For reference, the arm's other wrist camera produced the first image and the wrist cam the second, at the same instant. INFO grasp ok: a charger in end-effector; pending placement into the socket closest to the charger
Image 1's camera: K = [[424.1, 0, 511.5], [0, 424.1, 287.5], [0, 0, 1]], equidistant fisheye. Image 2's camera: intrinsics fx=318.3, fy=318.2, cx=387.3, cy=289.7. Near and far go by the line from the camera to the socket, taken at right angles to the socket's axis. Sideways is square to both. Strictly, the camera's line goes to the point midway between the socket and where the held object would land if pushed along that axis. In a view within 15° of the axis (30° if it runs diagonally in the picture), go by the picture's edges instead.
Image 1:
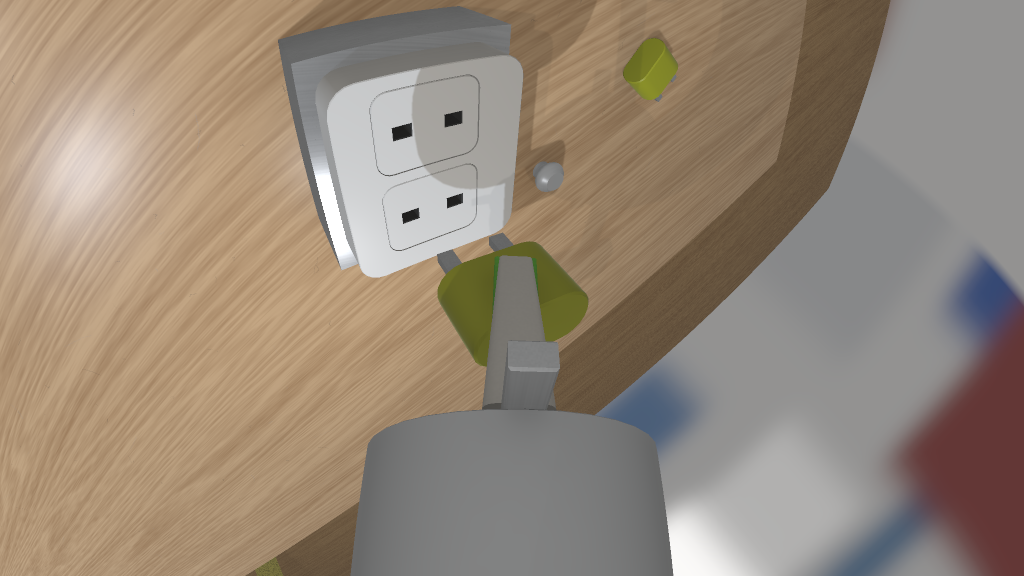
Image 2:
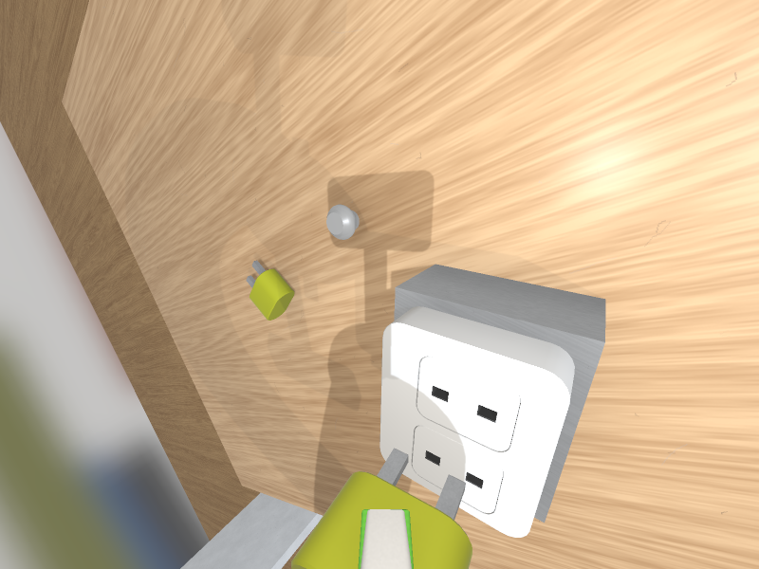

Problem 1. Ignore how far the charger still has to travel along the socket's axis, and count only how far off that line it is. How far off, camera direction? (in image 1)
3.8 mm too close to the camera.
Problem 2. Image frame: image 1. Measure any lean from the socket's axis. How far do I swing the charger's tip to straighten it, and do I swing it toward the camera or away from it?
5°, toward the camera
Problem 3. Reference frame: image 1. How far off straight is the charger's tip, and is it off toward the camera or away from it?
5°, away from the camera
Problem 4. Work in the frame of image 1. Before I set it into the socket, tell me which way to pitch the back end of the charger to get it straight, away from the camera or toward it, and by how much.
Away from the camera by 5°
